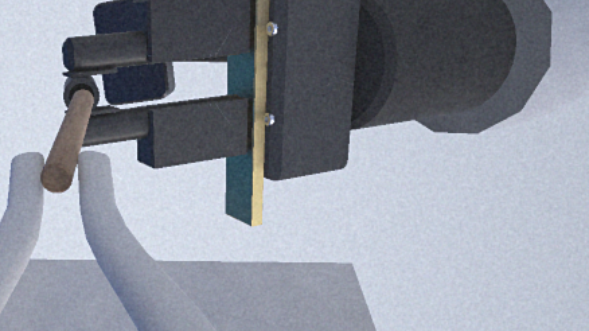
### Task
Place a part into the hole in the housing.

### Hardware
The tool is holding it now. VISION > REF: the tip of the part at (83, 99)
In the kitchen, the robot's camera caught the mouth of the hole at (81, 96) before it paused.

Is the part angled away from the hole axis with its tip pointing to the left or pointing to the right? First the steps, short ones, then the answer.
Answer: Tip at (83, 99)
50 mm back along its center line: (66, 148)
If it were straight, that would be at (88, 126)
The difference has a component of 21.2 px to the left
At about 4.26 px/mm, that's 21.2 / 4.26 = 5.0 mm
Its back end leans asin(5.0 / 50) = 6° that way, so its tip points to the right
=> Right
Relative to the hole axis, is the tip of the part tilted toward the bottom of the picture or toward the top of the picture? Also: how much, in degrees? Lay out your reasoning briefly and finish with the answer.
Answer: Tip at (83, 99)
50 mm back along its center line: (66, 148)
If it were straight, that would be at (88, 126)
The difference has a component of 22.0 px toward the bottom of the picture
At about 4.21 px/mm, that's 22.0 / 4.21 = 5.2 mm
Its back end leans asin(5.2 / 50) = 6° that way, so its tip points toward the top of the picture
=> Up, 6°
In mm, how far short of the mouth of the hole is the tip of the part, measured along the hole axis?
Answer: Unclear from nearly end-on: about 6 to 28 mm. A side view would settle it.
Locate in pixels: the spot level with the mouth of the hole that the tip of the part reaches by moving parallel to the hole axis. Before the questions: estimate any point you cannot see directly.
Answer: (81, 92)
